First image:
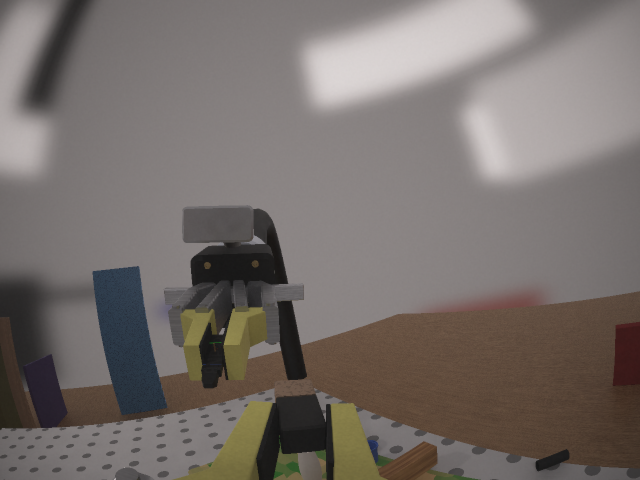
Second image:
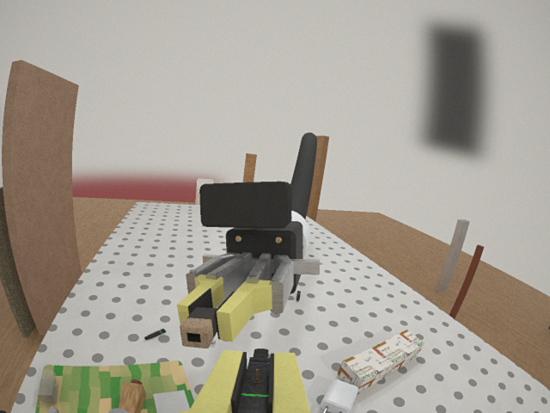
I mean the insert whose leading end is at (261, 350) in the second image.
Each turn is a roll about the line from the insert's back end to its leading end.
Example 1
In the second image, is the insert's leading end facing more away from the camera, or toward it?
Away

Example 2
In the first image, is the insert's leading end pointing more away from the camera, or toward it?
Toward
